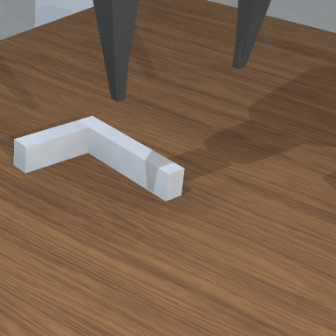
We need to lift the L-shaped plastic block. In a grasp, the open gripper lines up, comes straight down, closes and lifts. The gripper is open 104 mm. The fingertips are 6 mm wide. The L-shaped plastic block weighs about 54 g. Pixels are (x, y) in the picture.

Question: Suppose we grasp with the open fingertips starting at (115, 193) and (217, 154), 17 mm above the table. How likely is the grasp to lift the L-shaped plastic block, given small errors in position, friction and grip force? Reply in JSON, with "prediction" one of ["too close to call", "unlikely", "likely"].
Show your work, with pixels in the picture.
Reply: Way in: clear.
The fingers overlap it by 6 mm from their tips.
Width at the pads: 15 mm
Once gripped, the pads press on it head-on.
Weight: about 54 g
Center of mass: (99, 152), 63 mm horizontally from the middle of where it's gripped
The pads can hold that.
Answer: {"prediction": "likely"}
